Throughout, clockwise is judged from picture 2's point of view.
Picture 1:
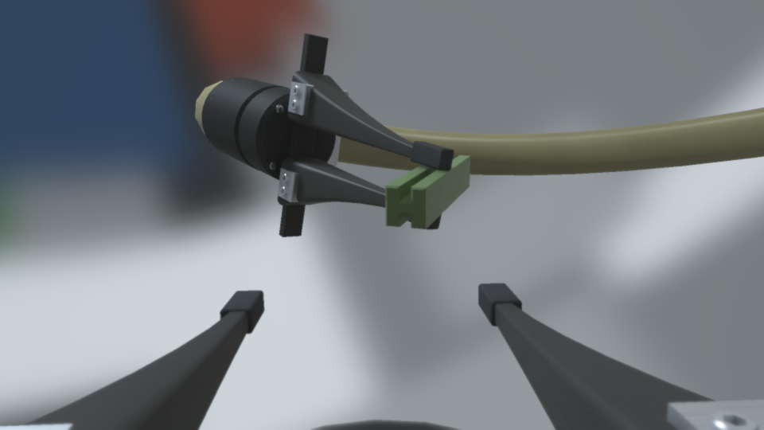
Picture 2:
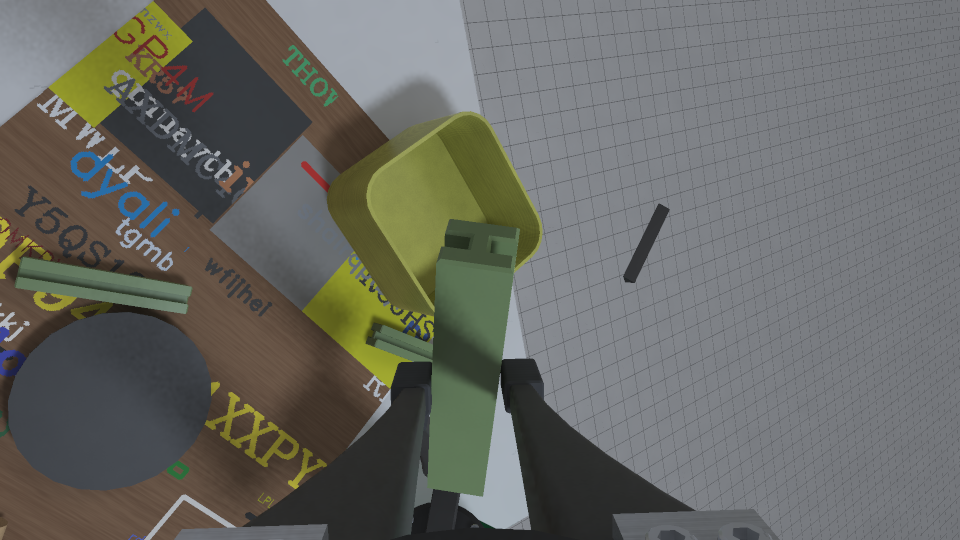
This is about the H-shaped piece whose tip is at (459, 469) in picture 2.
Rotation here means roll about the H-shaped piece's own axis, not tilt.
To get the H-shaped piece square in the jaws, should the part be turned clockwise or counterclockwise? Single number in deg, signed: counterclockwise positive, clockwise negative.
10
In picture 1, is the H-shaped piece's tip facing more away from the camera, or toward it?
Toward
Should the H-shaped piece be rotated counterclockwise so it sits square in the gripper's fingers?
Yes
